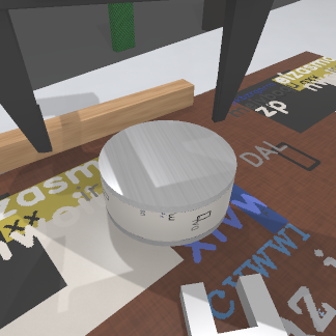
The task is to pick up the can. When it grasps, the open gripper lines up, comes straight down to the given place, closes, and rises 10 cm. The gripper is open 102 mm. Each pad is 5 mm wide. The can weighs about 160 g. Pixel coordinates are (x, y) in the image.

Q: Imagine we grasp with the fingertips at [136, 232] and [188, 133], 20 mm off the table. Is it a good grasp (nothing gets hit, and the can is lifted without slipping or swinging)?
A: Yes.
